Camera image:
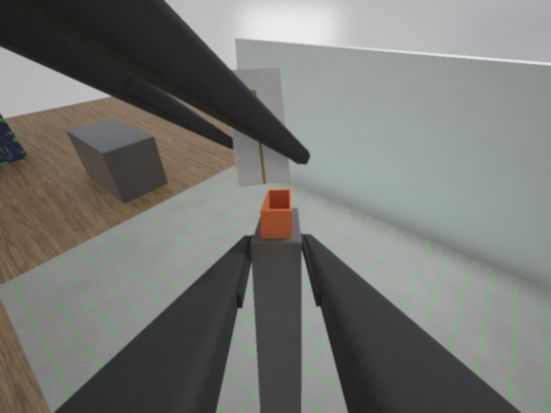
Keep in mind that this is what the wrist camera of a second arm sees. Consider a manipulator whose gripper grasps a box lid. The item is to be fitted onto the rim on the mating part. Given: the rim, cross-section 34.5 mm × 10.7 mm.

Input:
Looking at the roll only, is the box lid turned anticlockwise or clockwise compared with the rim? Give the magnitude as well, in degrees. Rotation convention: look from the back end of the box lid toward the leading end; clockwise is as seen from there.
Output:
12.1° anticlockwise
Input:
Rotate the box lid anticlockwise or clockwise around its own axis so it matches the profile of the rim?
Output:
clockwise
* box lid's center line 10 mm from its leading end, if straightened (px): [258, 155]
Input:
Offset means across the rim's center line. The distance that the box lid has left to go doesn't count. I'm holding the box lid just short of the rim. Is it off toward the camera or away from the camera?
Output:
It's off toward the camera.
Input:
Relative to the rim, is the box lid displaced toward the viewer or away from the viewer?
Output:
Toward the viewer
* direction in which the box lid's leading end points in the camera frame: [0.10, 0.99, 0.11]
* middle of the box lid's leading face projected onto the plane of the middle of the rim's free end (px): [260, 204]
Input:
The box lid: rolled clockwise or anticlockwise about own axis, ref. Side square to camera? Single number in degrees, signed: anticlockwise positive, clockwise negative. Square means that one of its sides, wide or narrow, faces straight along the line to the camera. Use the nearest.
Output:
4.8
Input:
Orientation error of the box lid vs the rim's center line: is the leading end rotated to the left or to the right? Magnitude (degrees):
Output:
4.1° right
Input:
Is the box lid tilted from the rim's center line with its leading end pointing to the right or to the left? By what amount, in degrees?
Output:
4.1° right
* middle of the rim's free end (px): [278, 198]
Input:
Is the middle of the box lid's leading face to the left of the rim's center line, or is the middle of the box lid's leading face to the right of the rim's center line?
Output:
left
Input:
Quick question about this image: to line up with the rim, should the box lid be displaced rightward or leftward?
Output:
It should be displaced rightward.
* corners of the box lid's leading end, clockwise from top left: [238, 185], [272, 181], [290, 181], [238, 186]
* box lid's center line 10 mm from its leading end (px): [256, 155]
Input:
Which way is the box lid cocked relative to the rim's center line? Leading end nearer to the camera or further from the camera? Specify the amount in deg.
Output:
10.0° nearer
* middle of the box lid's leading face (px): [259, 183]
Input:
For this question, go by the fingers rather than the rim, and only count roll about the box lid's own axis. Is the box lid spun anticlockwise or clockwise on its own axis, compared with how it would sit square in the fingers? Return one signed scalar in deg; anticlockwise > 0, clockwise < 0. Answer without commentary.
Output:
-27.3
